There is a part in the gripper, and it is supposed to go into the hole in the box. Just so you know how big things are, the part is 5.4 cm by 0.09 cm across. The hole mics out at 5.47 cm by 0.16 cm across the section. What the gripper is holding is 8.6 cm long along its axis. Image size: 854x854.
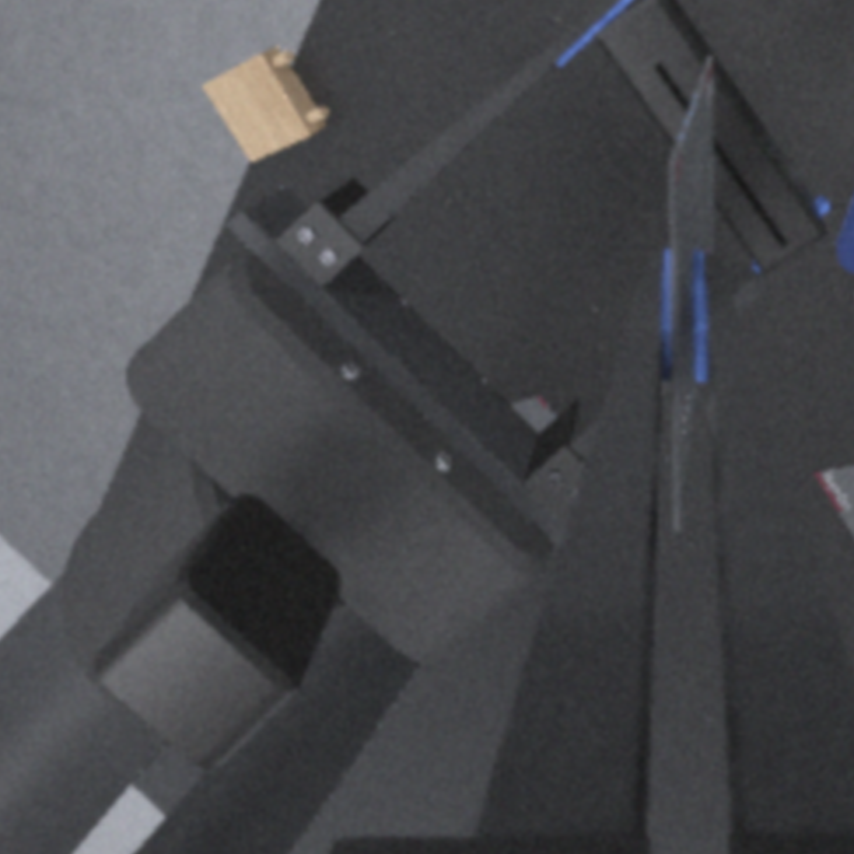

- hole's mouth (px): (722, 156)
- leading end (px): (711, 168)
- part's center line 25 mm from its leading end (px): (704, 204)

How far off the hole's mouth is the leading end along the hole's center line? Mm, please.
Hard to tell from nearly end-on: about 2 to 24 mm. A look from the side would help.
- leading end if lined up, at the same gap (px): (722, 162)
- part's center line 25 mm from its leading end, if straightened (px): (712, 201)
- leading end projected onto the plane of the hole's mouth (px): (711, 162)

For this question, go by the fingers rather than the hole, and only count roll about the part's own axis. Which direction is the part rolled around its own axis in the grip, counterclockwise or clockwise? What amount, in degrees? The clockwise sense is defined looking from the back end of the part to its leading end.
0.1° counterclockwise

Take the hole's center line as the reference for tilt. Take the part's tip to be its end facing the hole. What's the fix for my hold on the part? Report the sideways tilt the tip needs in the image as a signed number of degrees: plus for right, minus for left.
-4.1°

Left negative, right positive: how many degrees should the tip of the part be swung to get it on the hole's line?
-4.1°

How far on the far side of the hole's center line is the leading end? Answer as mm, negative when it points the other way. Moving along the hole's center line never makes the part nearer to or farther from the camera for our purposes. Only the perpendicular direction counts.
1.3

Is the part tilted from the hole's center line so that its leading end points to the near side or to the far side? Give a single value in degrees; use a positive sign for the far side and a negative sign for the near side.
-1.3

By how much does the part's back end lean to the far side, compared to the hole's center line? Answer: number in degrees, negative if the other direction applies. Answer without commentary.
1.3

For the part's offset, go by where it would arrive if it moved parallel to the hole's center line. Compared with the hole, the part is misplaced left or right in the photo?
Left

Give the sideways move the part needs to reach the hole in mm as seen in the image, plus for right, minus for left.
+2.8 mm

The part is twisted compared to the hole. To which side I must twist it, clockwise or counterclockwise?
Counterclockwise

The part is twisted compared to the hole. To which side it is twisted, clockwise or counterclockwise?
Clockwise
